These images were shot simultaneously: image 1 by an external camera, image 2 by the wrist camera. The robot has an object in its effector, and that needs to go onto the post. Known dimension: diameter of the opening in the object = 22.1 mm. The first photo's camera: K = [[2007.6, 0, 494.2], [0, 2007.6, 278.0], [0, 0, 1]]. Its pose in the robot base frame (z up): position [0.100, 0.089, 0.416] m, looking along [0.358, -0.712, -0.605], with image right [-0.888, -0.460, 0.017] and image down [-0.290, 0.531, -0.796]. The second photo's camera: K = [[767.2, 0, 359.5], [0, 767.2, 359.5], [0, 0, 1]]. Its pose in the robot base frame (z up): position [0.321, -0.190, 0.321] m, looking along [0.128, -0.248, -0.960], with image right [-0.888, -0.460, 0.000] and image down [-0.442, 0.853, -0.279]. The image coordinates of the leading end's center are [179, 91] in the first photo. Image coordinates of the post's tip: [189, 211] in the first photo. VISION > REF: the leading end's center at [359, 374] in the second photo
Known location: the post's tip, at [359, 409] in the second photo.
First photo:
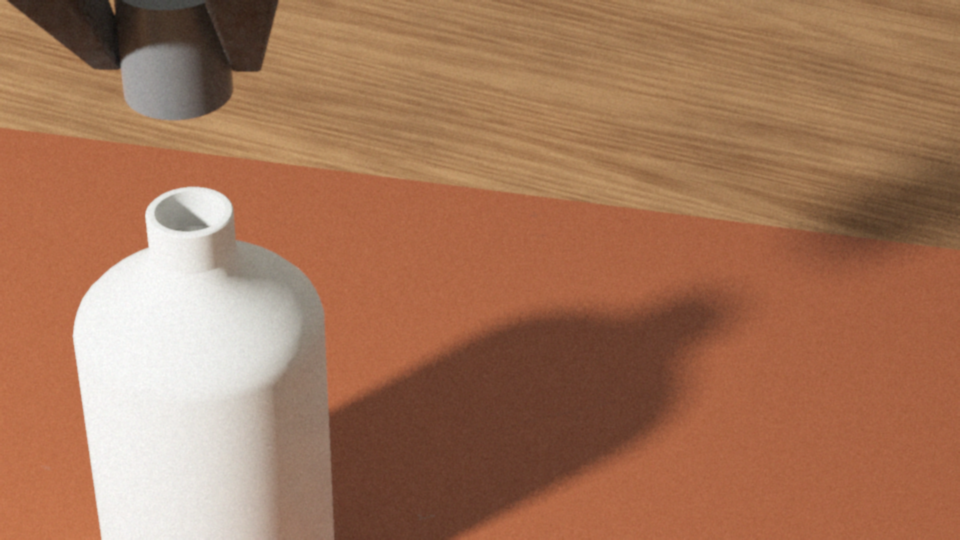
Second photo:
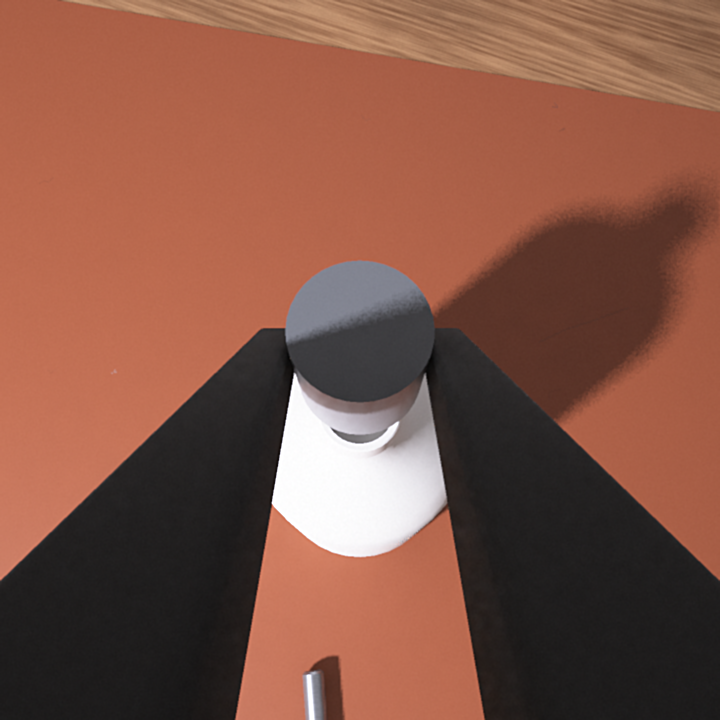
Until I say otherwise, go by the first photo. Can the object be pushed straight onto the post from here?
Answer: Yes. It's lined up and straight, so push it straight on.
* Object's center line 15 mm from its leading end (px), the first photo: [173, 34]
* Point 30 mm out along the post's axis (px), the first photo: [179, 104]
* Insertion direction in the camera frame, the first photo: [-0.02, 0.80, 0.60]
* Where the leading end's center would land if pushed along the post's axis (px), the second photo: [359, 410]
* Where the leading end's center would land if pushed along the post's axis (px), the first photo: [190, 211]
